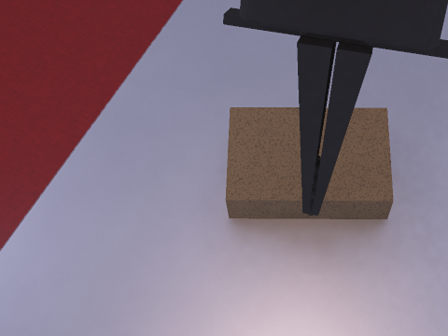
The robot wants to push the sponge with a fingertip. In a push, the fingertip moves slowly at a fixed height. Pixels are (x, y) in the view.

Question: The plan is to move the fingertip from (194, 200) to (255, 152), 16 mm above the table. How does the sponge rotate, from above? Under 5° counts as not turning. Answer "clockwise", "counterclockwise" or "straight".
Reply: clockwise
